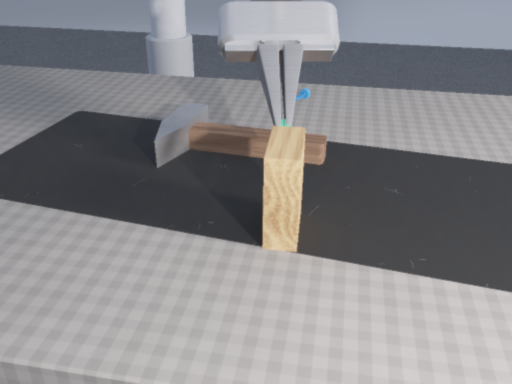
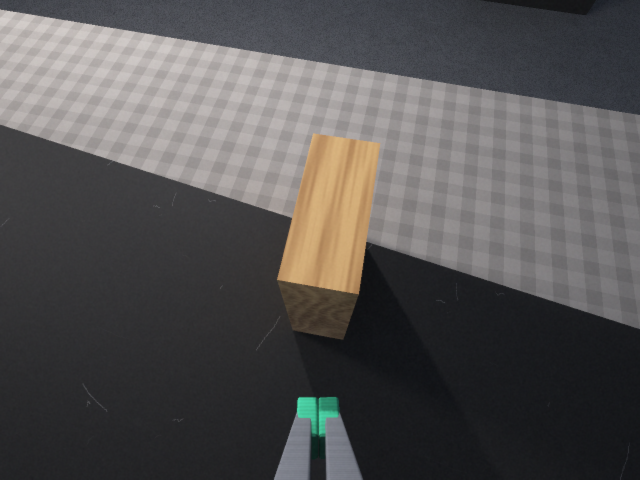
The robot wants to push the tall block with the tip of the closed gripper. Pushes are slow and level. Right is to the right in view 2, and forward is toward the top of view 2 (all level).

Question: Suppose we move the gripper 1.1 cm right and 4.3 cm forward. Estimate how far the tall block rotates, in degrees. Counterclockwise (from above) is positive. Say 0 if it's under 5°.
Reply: 10

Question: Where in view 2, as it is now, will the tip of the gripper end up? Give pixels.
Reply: (346, 288)

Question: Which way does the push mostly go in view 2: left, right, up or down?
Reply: up

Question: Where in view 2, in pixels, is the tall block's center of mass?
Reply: (330, 250)

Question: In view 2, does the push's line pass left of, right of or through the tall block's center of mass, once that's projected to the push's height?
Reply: Right of it

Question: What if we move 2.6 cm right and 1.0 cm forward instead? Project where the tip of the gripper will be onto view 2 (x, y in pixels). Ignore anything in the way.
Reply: (392, 376)

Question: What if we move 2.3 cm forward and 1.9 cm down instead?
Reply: (318, 346)

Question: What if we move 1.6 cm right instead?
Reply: (364, 408)

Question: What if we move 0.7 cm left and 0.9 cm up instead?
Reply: (295, 407)

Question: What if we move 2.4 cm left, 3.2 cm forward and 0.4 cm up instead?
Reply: (254, 310)

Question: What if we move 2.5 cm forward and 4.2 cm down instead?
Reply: (318, 351)
